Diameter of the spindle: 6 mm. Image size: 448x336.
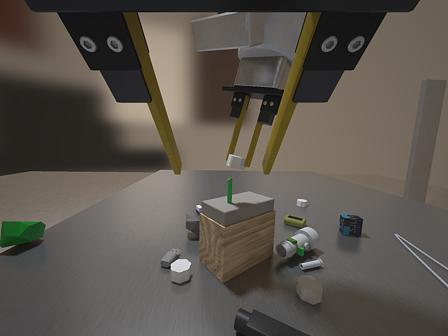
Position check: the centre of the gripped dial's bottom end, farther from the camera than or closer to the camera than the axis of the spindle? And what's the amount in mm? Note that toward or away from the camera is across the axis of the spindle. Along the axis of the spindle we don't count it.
Hard to tell from this view: somewhere between 14.0 mm closer and 14.0 mm farther. I'd look again from closer, or from another side.

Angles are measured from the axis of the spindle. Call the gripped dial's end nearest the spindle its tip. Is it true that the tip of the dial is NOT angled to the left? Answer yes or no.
no

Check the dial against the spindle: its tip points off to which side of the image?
Left
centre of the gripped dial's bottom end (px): [235, 167]
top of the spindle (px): [230, 178]
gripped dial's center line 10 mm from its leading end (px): [237, 160]
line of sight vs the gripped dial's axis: 82.4°
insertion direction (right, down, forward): [-0.02, 0.99, 0.14]
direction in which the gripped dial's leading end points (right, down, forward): [-0.27, 0.95, 0.16]
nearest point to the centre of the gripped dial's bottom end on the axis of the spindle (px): [230, 167]
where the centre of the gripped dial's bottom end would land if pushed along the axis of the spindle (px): [235, 178]
